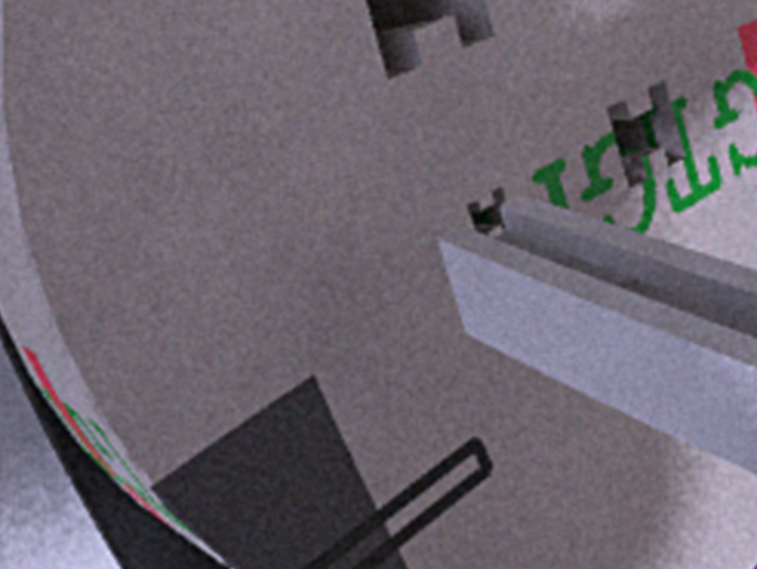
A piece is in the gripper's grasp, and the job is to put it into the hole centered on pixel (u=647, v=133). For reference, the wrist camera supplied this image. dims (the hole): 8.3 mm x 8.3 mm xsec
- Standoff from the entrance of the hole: 12 mm
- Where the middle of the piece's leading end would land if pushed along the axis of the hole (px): [413, 257]
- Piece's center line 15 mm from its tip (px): [611, 312]
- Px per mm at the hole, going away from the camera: 7.4

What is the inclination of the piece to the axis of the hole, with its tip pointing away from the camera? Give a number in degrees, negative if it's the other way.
2

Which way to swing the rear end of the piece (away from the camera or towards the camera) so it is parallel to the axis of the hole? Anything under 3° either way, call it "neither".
neither

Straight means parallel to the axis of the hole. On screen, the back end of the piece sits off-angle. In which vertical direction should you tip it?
Up

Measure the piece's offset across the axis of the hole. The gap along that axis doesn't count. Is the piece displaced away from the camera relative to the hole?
No

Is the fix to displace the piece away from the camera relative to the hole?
Yes

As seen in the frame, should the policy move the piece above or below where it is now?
Above

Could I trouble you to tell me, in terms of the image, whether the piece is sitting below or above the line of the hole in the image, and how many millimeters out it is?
Below, 11 mm

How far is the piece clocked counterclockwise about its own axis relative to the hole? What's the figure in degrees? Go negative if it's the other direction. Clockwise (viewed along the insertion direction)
0
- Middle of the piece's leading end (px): [492, 263]
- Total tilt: 10°
